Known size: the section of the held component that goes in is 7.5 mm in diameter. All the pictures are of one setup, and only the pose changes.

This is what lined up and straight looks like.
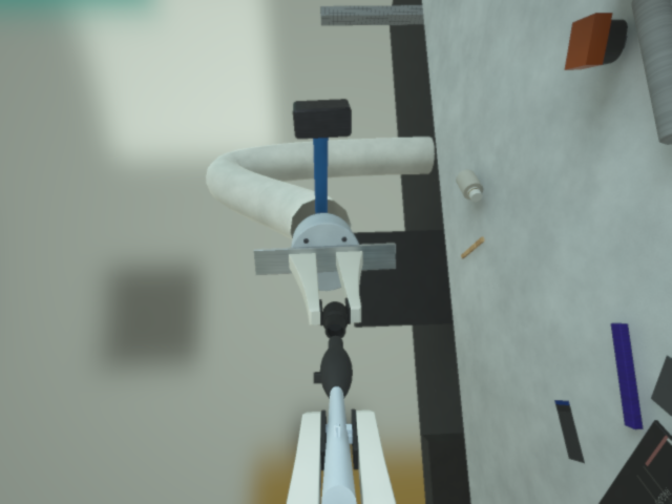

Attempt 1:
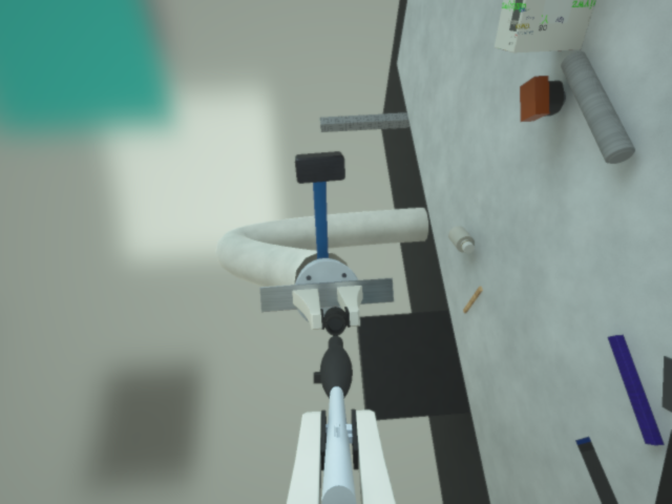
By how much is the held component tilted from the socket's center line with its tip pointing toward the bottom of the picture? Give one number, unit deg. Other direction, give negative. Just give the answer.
-15

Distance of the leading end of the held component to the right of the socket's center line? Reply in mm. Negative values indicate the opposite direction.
0.1

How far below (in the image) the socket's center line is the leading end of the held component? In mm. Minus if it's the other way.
2.2
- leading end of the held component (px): (335, 342)

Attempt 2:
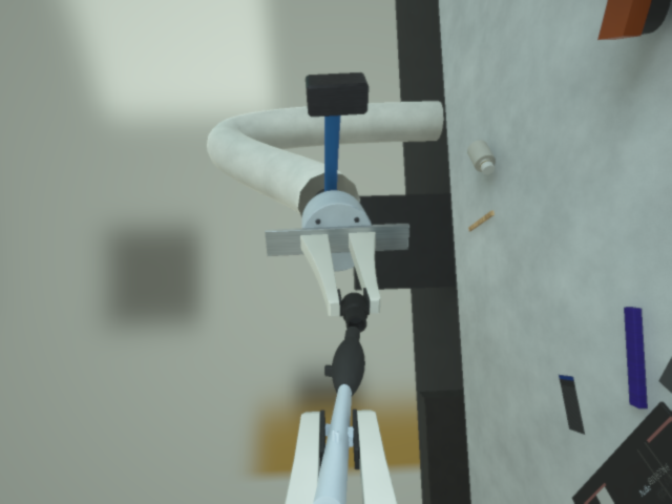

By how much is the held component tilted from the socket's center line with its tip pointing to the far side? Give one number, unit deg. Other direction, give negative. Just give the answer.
1

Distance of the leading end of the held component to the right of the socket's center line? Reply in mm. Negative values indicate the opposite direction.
-2.2

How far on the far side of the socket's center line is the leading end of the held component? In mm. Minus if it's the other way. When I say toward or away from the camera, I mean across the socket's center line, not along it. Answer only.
-3.6
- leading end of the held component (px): (352, 332)

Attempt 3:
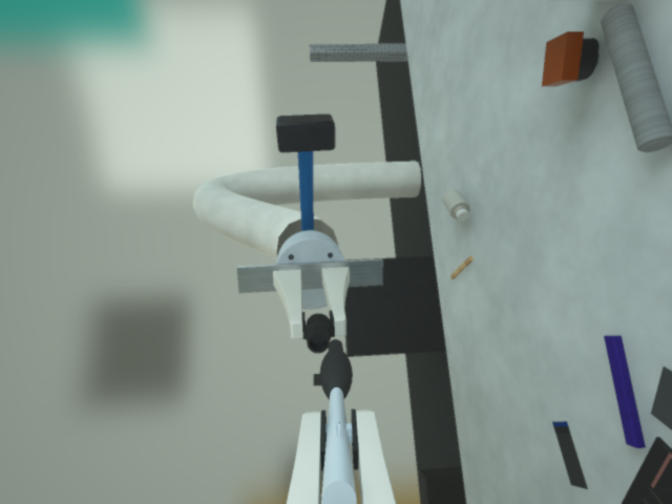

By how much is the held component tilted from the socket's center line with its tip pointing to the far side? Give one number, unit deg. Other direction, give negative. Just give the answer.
-2

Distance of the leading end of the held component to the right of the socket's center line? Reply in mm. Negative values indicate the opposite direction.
8.8

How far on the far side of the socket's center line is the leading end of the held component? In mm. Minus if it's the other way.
1.6
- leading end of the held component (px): (335, 345)

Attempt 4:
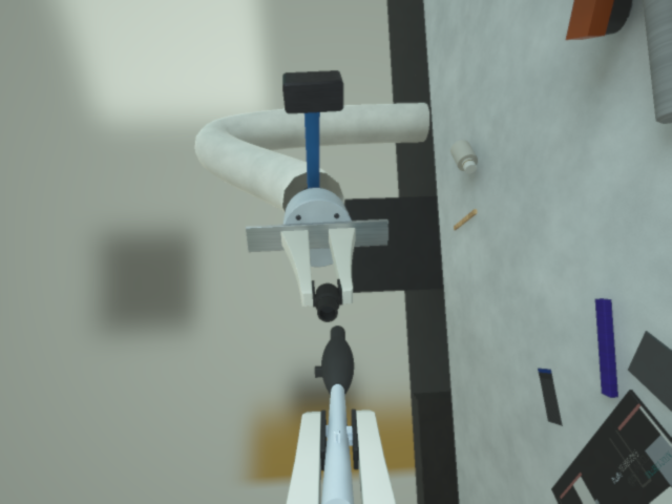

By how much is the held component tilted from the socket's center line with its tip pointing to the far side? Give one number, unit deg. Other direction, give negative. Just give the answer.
-1

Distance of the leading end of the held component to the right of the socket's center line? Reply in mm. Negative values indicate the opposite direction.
5.0

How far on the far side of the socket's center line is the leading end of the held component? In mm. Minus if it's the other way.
-0.3
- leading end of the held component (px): (337, 331)

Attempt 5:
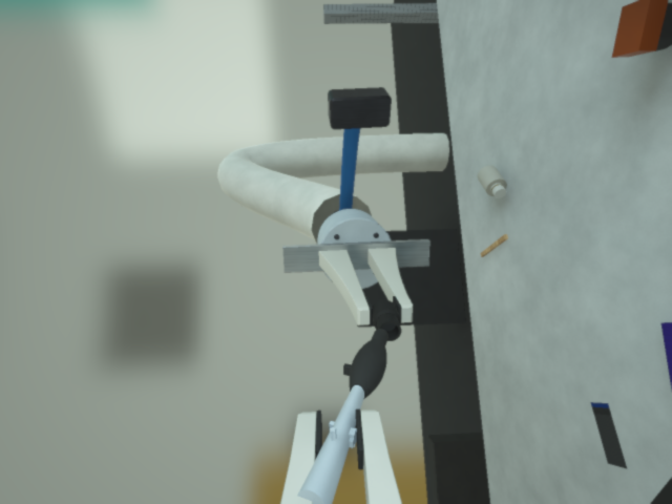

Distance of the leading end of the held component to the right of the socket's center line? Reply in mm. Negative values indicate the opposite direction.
-4.7
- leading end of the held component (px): (381, 334)

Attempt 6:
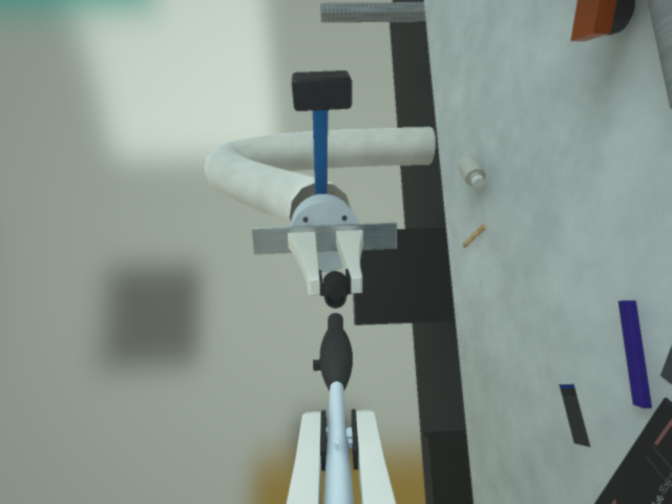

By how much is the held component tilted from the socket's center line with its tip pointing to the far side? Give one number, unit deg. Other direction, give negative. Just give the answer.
-15

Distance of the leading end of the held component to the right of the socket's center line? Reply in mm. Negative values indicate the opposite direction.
-0.3

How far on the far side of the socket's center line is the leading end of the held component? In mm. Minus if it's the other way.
5.7
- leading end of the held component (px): (335, 318)

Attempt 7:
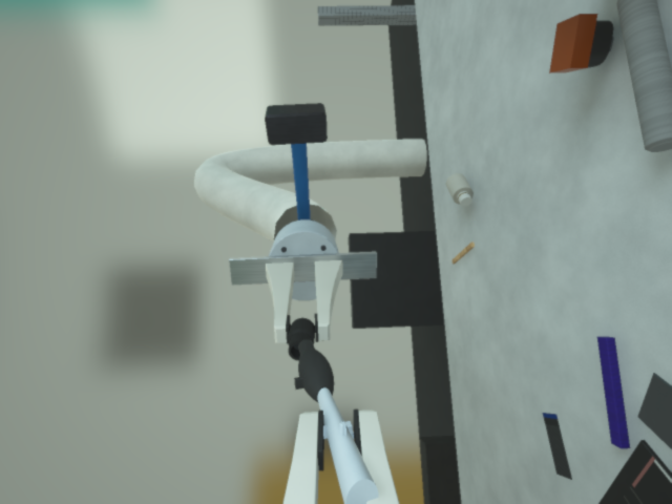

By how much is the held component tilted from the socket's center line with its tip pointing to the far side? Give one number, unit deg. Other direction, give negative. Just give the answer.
3

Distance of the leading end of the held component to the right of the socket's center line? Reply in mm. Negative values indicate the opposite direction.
2.8

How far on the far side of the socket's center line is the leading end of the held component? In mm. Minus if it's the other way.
-4.1
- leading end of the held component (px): (305, 345)
